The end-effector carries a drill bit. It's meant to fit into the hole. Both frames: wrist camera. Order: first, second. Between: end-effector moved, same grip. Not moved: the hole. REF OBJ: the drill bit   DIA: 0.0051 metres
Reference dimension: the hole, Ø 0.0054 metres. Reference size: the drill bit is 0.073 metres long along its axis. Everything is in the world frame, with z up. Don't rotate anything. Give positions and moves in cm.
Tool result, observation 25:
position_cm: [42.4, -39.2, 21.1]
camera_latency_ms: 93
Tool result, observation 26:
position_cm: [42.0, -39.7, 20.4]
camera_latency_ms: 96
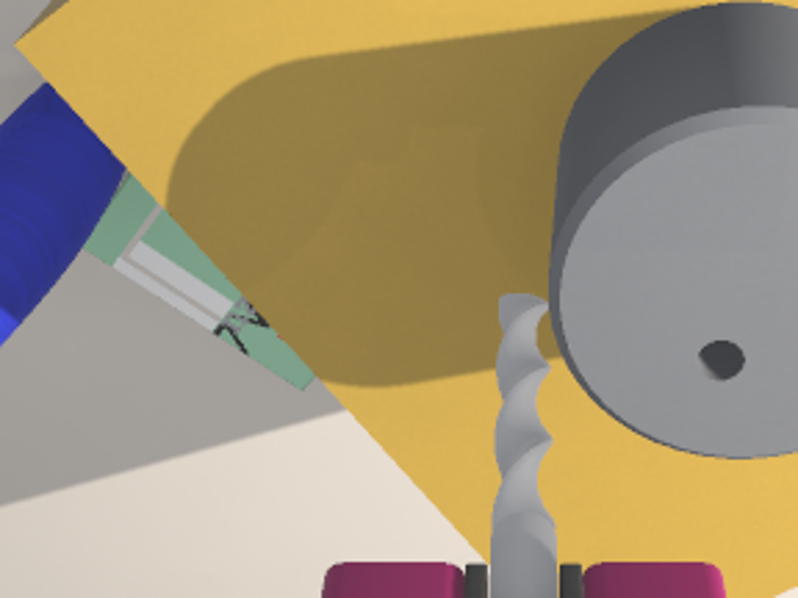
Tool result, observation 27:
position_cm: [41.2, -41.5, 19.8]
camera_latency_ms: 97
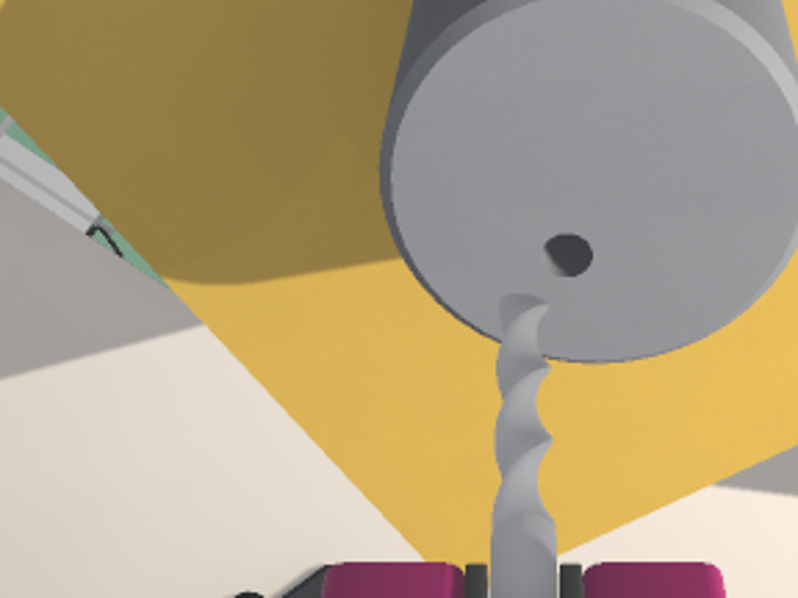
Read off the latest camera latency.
97 ms
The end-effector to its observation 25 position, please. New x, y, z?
[42.4, -39.2, 21.1]
